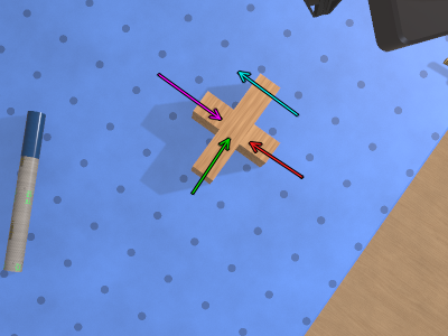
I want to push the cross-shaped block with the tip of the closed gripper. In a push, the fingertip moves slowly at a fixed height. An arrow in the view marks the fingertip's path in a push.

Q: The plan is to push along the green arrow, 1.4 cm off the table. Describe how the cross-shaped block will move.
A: It slides along with almost no turn.
